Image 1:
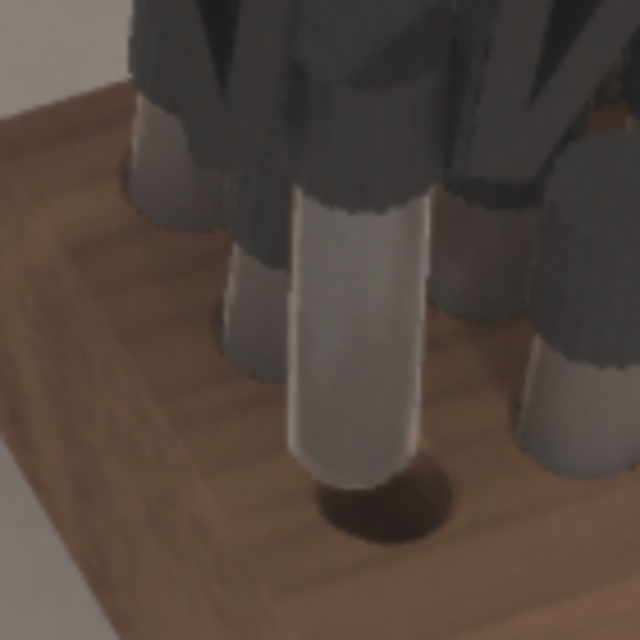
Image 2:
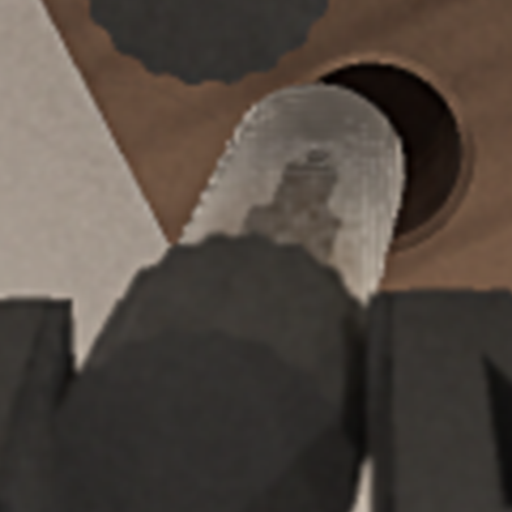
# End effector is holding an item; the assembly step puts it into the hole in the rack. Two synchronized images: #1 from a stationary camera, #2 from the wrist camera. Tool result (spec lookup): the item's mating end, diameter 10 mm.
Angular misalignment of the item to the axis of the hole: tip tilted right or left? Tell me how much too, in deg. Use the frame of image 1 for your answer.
right, 3.9 degrees
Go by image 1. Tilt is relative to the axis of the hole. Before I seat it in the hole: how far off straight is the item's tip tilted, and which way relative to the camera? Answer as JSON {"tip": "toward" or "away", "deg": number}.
{"tip": "away", "deg": 2.4}
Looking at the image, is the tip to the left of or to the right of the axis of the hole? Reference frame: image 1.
left
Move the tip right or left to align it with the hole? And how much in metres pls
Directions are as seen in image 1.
right, 0.003 m
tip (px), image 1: [352, 443]
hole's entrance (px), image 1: [384, 485]
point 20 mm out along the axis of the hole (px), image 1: [411, 326]
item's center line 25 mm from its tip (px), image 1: [360, 247]
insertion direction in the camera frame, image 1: [0.09, 0.63, 0.77]
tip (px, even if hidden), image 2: [316, 166]
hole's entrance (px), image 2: [369, 155]
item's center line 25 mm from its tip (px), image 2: [269, 291]
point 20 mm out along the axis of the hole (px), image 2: [370, 235]
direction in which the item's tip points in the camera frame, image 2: [0.18, -0.28, 0.94]
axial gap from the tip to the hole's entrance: 0.005 m
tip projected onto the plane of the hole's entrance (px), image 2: [317, 149]
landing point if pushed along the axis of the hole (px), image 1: [346, 480]
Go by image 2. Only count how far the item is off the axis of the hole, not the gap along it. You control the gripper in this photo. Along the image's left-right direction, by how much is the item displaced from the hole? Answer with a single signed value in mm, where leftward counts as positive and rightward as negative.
+3 mm
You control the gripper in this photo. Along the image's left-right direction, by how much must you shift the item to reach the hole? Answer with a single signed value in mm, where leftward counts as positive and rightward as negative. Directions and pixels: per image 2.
-3 mm
